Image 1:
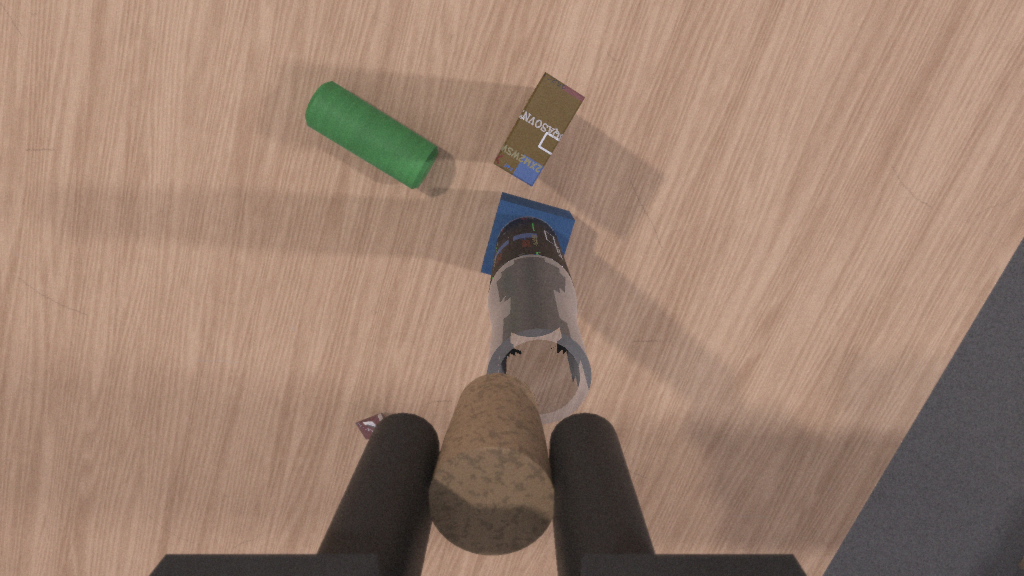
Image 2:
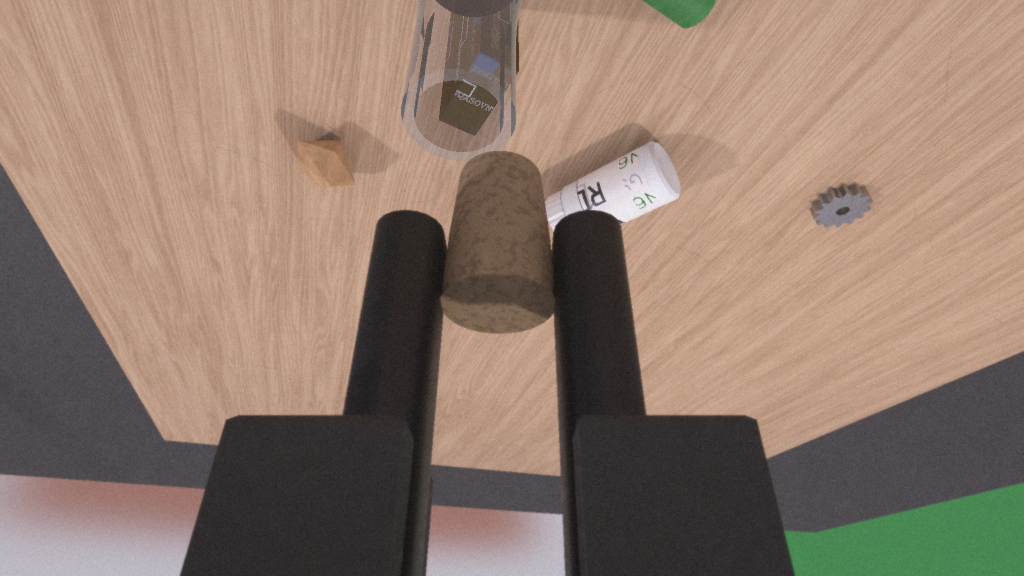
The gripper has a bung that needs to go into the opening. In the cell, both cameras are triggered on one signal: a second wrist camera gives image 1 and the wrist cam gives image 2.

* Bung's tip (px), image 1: [497, 409]
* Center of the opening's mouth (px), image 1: [539, 377]
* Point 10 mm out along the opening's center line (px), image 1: [540, 398]
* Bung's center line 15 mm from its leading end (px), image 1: [494, 451]
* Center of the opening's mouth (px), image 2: [459, 118]
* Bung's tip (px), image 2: [500, 181]
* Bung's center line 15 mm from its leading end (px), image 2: [499, 240]
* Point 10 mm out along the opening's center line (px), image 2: [456, 151]
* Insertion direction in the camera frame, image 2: [0.00, -0.83, 0.55]
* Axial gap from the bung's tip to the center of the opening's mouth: 17.2 mm
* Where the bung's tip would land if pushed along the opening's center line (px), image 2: [501, 123]
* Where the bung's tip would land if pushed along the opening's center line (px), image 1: [499, 373]
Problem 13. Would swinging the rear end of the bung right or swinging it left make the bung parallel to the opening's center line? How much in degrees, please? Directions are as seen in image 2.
0°
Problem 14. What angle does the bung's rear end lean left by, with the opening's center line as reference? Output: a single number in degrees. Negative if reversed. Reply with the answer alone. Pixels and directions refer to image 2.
0
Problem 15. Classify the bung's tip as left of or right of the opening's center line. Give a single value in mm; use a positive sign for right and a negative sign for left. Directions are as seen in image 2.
9.3
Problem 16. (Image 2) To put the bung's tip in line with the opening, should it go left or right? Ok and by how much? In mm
9.3 mm left
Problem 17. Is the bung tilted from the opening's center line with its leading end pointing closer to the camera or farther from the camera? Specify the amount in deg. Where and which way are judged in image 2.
0°
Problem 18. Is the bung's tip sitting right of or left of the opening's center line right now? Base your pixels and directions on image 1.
Left
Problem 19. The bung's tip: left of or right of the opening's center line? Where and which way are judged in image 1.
Left
